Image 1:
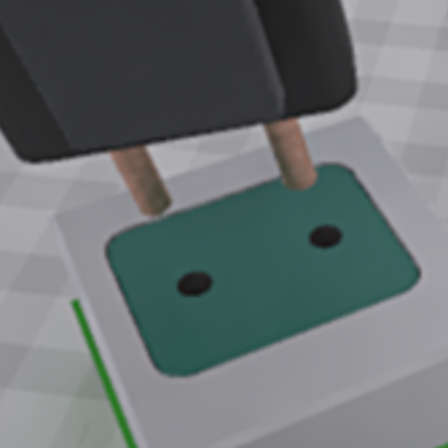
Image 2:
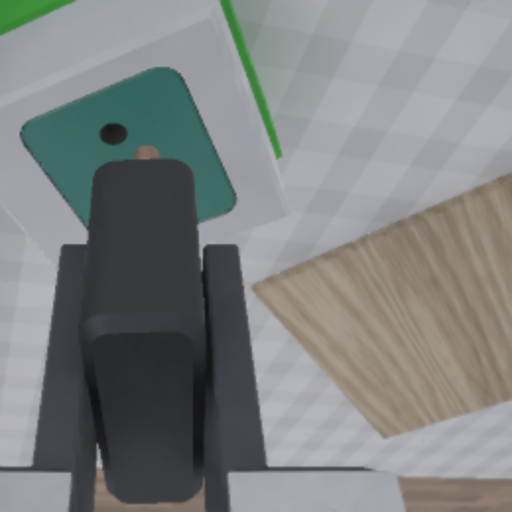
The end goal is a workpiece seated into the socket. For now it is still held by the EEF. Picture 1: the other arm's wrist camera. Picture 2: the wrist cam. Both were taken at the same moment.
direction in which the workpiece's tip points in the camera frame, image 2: [0.00, -0.73, 0.68]
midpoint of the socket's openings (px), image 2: (135, 171)

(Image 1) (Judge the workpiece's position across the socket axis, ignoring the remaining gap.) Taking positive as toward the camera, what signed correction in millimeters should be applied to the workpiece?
+2 mm

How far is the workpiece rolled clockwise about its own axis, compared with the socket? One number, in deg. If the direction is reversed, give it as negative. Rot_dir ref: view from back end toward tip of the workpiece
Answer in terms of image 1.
20.6
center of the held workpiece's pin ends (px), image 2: (149, 202)
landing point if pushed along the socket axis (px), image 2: (144, 159)
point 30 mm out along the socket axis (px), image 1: (222, 78)
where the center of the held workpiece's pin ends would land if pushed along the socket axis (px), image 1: (242, 252)

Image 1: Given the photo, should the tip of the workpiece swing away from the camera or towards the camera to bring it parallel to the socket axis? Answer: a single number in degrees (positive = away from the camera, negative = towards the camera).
-3.1

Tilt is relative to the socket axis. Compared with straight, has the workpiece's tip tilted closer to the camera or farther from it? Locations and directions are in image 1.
Farther from the camera.
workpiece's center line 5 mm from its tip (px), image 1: (217, 166)
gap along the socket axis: 11 mm

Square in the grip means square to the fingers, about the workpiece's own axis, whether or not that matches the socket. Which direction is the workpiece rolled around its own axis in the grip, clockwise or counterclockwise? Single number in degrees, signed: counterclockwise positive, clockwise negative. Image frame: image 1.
2.7
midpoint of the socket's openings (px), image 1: (261, 259)
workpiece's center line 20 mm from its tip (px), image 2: (149, 284)
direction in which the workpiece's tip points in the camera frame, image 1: [0.10, 0.59, 0.80]
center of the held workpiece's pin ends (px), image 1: (229, 193)

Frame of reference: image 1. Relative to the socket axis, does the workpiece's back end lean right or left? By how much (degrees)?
7.6 degrees left

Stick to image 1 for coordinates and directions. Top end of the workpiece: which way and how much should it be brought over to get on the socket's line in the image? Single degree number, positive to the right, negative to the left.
7.6°
